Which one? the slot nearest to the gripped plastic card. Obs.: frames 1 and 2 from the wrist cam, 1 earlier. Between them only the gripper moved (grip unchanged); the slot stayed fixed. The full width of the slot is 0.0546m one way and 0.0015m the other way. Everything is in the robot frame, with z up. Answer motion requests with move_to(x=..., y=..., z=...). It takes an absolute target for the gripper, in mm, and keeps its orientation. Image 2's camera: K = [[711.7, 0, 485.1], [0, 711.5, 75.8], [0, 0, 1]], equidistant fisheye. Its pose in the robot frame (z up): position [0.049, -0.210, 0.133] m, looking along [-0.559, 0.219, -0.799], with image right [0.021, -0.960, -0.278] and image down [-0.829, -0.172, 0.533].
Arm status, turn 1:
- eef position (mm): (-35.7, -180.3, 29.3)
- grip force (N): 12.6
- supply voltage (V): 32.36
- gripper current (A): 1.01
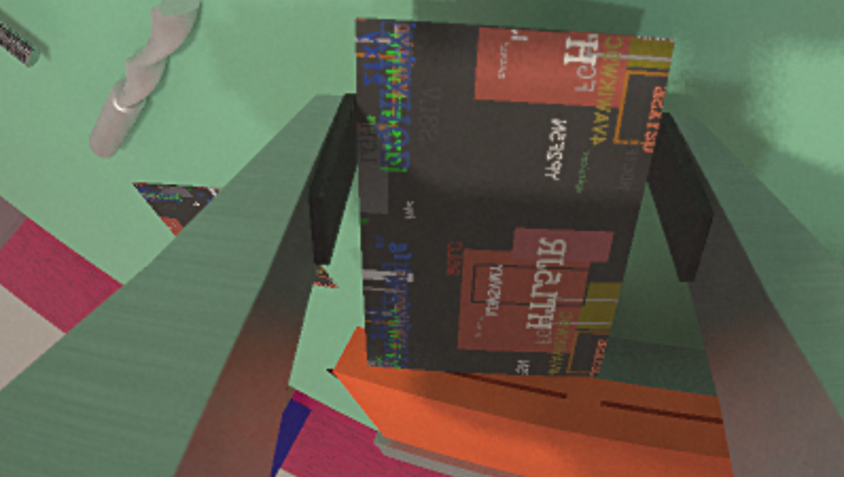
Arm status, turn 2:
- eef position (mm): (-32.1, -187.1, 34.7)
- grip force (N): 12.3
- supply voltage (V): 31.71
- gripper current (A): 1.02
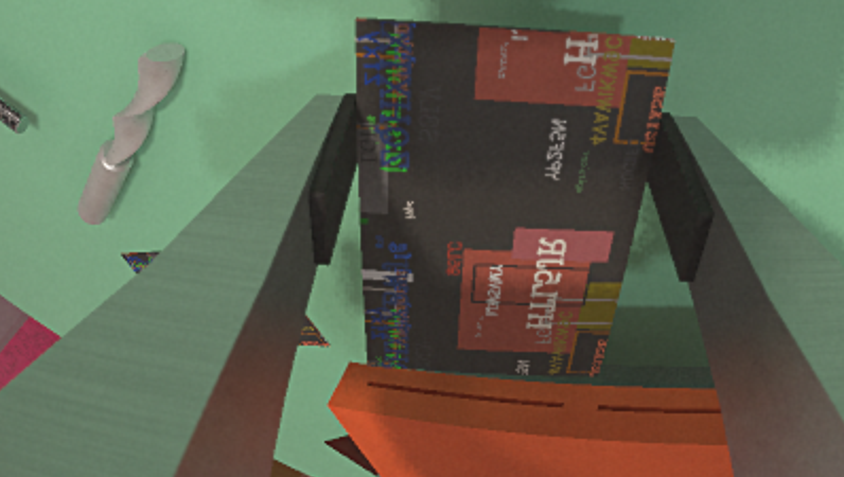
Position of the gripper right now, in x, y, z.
(-32.1, -187.1, 34.7)
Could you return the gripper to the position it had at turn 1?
move_to(x=-35.7, y=-180.3, z=29.3)
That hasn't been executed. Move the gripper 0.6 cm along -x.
move_to(x=-38.1, y=-187.1, z=34.7)
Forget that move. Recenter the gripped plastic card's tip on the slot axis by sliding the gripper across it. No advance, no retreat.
move_to(x=-35.2, y=-176.5, z=32.8)
